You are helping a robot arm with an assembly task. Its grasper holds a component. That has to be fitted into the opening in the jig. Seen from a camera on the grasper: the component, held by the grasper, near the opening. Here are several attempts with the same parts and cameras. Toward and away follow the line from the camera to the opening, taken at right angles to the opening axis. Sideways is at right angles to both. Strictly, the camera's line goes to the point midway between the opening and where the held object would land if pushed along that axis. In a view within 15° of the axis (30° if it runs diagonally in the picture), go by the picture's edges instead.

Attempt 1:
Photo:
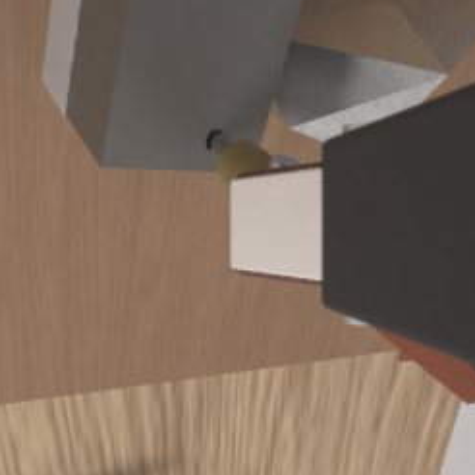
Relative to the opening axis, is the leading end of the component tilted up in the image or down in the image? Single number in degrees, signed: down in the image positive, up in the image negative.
0
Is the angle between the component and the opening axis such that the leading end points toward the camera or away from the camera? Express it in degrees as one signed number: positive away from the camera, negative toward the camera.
0
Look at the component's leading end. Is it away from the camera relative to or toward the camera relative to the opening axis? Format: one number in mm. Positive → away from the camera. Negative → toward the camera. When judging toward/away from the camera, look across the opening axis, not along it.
0.0
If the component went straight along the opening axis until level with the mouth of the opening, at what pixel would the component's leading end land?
(214, 140)
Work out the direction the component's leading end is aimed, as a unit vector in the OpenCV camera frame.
[-0.33, -0.49, 0.80]
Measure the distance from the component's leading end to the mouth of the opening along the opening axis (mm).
2.2

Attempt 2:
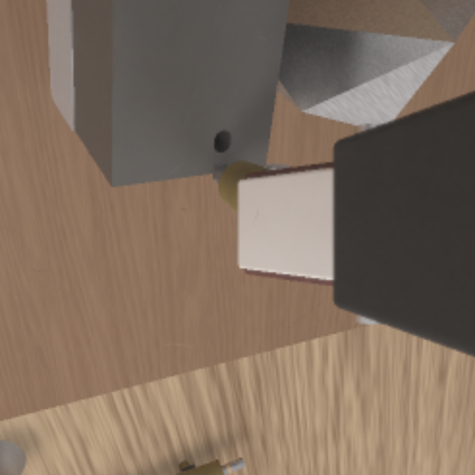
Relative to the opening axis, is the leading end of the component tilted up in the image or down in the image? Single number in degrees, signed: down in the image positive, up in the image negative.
8
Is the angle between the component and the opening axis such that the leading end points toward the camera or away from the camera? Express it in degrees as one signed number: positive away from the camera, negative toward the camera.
8
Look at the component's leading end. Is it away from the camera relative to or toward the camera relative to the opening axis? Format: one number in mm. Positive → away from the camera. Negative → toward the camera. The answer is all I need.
5.9
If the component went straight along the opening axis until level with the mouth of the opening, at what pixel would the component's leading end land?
(217, 171)
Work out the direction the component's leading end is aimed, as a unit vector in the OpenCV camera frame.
[-0.33, -0.31, 0.89]
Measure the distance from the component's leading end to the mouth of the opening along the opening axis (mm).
0.9

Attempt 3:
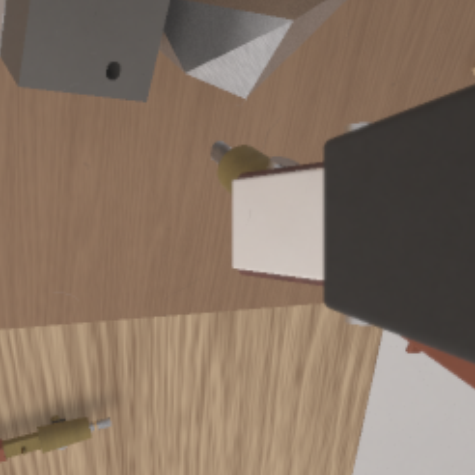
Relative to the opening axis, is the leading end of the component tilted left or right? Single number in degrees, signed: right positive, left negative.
0
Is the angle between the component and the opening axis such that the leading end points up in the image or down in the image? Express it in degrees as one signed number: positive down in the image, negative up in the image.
1
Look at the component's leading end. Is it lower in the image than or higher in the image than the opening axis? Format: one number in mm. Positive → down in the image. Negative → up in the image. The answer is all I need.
5.8
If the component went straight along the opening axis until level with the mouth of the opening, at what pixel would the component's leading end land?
(141, 83)
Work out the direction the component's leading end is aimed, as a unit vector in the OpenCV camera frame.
[-0.35, -0.45, 0.82]
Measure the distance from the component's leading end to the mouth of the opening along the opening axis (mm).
62.8

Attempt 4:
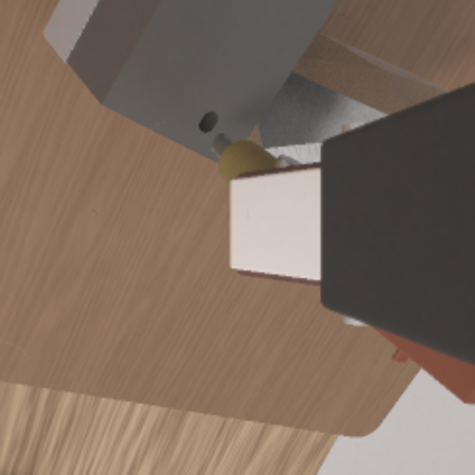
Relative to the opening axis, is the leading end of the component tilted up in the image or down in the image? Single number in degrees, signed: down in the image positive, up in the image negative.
0
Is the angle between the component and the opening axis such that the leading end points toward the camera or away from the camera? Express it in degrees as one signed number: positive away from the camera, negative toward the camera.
0
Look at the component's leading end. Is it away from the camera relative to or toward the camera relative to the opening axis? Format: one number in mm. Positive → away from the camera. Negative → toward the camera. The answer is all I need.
-0.5
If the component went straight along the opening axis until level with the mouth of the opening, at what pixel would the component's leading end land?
(202, 127)
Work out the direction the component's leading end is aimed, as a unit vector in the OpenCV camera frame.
[-0.33, -0.50, 0.80]
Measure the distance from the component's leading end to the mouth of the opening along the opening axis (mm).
11.6

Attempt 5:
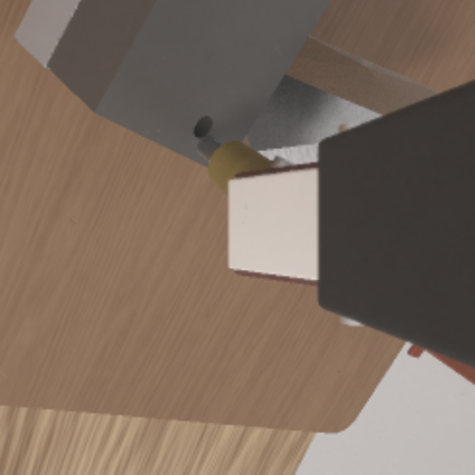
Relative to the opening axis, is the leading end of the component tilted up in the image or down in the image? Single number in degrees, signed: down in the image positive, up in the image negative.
0
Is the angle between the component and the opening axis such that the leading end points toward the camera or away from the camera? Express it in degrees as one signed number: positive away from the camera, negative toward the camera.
0
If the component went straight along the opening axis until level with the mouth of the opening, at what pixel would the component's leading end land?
(196, 138)
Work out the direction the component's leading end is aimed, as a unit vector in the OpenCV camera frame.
[-0.42, -0.48, 0.77]
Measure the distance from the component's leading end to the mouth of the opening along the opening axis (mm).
4.5

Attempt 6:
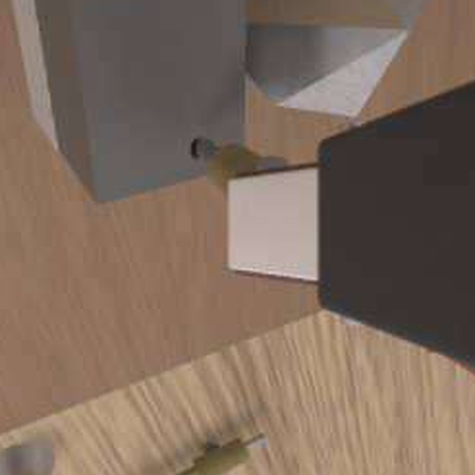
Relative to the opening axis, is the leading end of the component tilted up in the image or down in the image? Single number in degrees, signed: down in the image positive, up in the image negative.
3
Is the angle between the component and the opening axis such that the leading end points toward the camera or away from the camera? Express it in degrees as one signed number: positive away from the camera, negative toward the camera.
-2
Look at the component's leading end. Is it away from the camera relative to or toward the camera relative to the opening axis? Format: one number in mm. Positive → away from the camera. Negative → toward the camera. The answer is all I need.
-4.1
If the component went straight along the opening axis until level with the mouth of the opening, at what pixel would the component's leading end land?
(192, 138)
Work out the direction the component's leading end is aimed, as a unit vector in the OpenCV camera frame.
[-0.44, -0.46, 0.77]
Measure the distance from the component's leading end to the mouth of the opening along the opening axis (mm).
7.1

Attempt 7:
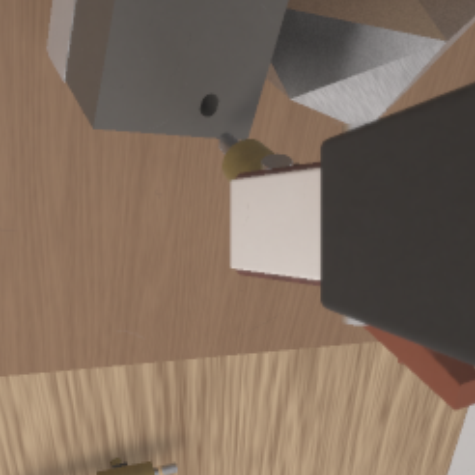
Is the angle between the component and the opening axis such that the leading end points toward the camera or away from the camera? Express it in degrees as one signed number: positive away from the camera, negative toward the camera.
0
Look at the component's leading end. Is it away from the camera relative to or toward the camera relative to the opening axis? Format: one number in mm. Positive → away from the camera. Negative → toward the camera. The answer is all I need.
7.6
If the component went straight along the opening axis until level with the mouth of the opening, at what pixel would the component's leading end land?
(215, 131)
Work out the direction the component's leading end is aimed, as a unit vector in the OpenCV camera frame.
[-0.29, -0.51, 0.81]
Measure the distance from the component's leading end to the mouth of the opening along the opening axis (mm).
7.3
